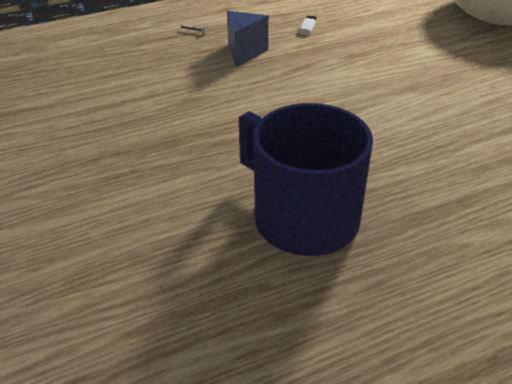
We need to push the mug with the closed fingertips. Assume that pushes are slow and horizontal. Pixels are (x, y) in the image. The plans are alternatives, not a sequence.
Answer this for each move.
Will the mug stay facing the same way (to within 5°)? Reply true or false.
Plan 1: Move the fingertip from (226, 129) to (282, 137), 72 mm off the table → true
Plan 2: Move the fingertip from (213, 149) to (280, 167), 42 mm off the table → true
